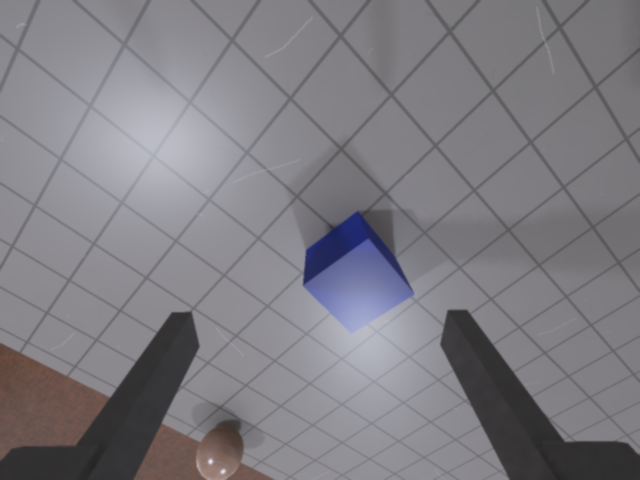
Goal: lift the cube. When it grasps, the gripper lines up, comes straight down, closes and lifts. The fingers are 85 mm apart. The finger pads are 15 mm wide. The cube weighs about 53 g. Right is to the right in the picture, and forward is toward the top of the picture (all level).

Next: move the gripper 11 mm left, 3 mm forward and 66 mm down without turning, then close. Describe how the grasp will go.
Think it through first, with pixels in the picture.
Open fingertips: (222, 239) and (376, 238)
Their height above the table: 10 mm
Way in: a finger hits the cube at (389, 274).
Answer: A finger hits the cube on the way in.

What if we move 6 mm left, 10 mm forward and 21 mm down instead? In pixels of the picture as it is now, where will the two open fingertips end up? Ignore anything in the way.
(198, 270) and (410, 268)
